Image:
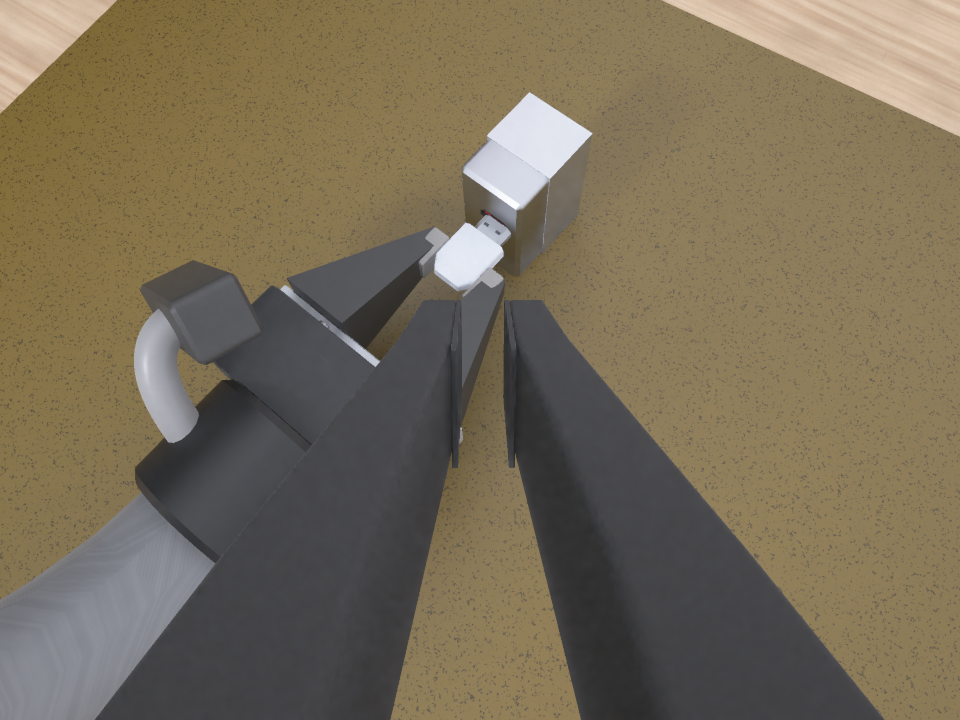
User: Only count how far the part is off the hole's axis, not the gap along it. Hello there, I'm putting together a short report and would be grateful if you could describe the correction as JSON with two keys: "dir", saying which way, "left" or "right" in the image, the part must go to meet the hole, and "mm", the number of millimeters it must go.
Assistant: {"dir": "left", "mm": 2.4}
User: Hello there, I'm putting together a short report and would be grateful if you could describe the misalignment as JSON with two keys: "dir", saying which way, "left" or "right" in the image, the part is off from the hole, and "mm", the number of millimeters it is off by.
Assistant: {"dir": "right", "mm": 2.4}
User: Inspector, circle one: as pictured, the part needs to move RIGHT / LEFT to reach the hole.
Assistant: Left
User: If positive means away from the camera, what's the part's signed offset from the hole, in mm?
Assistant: -2.7 mm
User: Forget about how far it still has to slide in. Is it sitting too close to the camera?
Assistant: Yes
